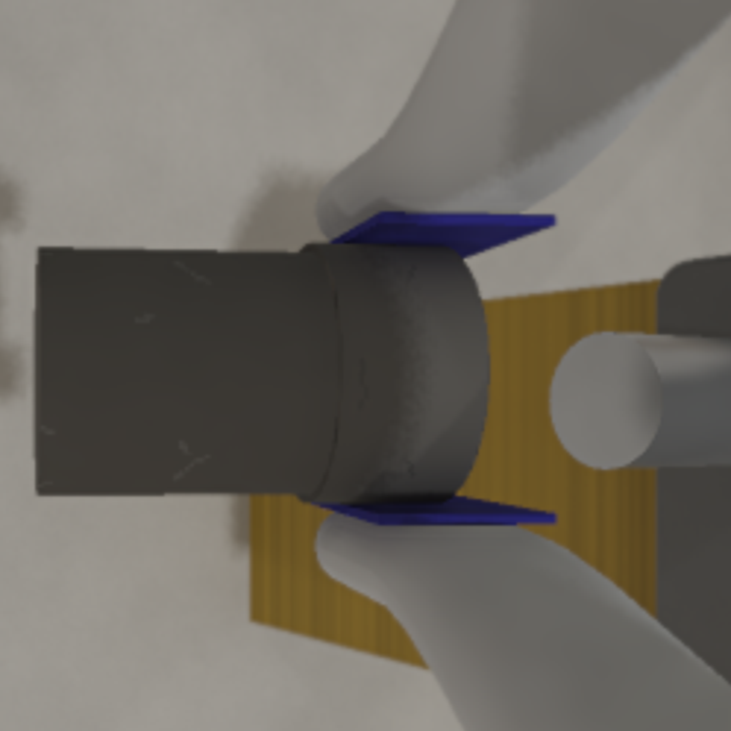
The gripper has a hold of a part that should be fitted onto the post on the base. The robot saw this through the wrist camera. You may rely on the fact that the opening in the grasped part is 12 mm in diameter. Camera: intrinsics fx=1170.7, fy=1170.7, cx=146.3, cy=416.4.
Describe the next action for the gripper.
Tilt the part's tail end 22° towards the camera, pivoting on its leading end. Shift the part 1.9 mm down in the image and 0.9 mm away from the camera. Then guide it straight on.
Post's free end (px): [603, 400]
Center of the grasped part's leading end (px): [438, 374]
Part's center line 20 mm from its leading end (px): [181, 373]
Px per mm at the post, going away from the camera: 9.6
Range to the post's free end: 10.8 cm
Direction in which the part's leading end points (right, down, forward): [0.99, 0.00, 0.12]
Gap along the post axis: 19.7 mm
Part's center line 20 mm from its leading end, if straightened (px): [218, 369]
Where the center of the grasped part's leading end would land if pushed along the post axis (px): [613, 378]
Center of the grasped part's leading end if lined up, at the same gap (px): [429, 398]
